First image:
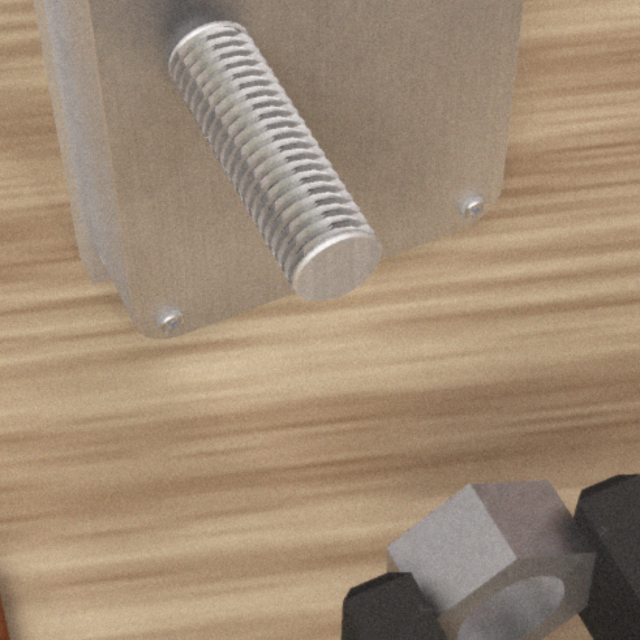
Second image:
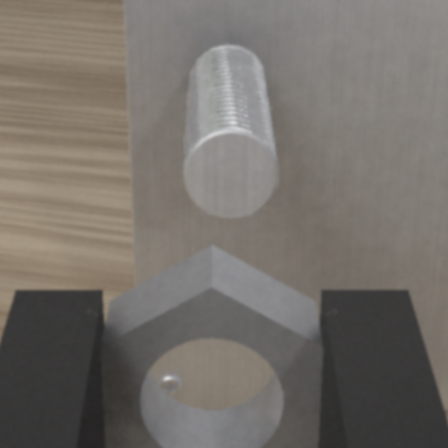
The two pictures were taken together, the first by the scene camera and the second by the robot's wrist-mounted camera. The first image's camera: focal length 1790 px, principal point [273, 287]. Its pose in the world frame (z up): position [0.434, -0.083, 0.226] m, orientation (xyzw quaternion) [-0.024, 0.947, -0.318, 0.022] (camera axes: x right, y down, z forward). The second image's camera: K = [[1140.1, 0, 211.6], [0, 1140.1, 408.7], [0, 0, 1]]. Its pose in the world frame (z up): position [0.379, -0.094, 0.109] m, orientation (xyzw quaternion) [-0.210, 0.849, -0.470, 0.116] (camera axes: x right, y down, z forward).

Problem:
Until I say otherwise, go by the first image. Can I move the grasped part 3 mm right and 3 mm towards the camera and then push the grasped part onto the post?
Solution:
No. Tilt the grasped part's back end 3 deg away from the camera, pivoting on its leading end. Then make that move, and slide it straight on.
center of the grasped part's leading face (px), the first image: [465, 539]
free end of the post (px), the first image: [339, 269]
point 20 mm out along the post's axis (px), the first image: [416, 397]
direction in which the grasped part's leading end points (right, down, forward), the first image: [-0.41, -0.69, 0.60]
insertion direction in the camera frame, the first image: [-0.41, -0.72, 0.56]
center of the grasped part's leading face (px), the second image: [212, 352]
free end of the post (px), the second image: [231, 176]
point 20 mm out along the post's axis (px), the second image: [233, 243]
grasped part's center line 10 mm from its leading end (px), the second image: [211, 402]
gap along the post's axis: 36 mm
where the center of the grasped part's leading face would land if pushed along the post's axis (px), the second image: [213, 209]
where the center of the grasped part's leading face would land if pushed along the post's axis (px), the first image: [322, 297]

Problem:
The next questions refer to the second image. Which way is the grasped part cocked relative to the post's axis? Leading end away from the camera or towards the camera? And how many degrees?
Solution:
away, 3 deg

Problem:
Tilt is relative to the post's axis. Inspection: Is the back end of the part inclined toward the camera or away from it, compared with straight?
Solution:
The back end is inclined 3° toward the camera.
